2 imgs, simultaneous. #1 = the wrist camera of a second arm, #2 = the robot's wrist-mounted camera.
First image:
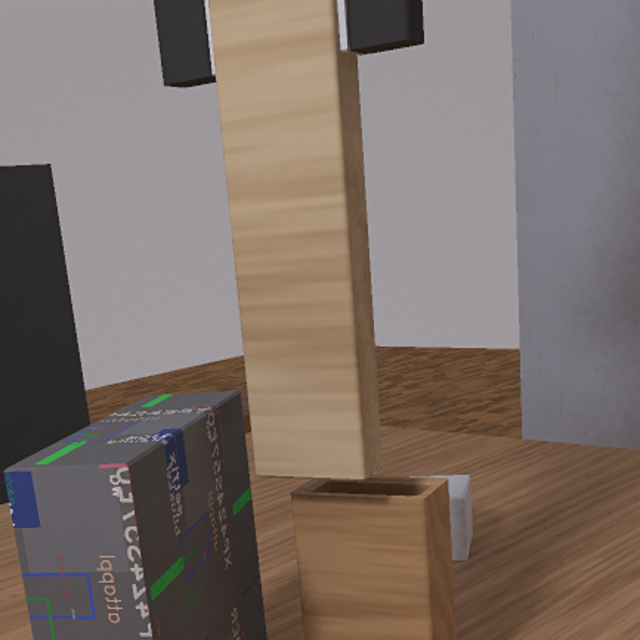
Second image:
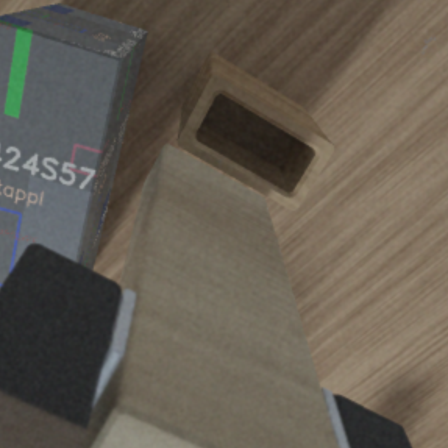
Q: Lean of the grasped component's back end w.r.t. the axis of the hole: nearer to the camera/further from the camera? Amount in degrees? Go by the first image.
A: Nearer, 0.4°
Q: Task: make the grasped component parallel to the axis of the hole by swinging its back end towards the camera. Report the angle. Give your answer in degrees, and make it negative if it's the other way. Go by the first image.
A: -0.4
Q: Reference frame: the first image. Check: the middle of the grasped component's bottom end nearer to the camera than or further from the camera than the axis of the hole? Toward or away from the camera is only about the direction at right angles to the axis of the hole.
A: Nearer
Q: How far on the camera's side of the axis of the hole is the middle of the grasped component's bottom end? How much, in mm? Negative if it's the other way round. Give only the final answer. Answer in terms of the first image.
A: 10.2
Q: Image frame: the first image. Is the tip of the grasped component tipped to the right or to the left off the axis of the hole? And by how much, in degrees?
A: Left, 0.3°
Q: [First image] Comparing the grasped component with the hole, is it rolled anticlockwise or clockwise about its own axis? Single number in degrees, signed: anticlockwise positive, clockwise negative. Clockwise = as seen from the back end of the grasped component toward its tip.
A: 0.0
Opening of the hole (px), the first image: (369, 485)
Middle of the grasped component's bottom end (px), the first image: (318, 472)
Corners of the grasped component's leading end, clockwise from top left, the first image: (257, 477), (278, 465), (380, 468), (362, 481)
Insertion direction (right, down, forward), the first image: [0.10, 0.95, 0.29]
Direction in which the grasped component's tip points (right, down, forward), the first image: [0.09, 0.95, 0.30]
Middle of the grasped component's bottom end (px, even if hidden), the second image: (205, 192)
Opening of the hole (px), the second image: (256, 145)
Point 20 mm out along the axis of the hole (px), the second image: (262, 165)
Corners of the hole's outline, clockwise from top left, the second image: (218, 92), (318, 152), (291, 195), (193, 139)
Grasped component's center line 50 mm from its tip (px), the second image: (208, 273)
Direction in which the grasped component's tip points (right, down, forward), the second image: [-0.03, -0.47, 0.88]
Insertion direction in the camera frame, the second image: [-0.02, -0.47, 0.88]
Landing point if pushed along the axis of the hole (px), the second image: (205, 185)
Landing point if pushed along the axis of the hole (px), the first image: (321, 501)
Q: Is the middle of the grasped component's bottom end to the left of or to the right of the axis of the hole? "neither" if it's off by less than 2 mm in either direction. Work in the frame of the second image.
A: Left
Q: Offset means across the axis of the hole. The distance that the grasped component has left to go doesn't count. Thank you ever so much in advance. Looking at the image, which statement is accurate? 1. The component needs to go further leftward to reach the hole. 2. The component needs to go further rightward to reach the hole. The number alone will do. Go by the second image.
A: 2
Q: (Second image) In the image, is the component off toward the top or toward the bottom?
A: Bottom
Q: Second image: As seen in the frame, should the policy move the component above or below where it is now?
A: Above
